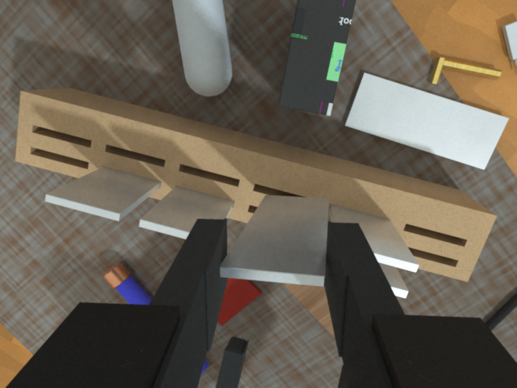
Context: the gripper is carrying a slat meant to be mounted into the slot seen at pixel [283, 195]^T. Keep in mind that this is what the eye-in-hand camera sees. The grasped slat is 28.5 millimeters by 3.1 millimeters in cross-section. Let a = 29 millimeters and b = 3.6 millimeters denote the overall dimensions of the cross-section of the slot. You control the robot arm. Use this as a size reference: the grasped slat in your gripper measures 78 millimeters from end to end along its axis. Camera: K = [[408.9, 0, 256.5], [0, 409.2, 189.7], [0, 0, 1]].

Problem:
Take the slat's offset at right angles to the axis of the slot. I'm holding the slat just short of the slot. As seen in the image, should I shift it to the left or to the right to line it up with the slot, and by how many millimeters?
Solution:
To the left, 6.0 mm

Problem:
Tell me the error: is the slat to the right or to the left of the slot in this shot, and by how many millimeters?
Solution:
To the right, 6.0 millimeters

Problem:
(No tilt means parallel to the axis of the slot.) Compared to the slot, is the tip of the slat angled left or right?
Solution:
Right.

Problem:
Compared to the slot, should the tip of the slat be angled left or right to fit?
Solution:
Left.

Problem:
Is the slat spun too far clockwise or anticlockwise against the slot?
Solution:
anticlockwise
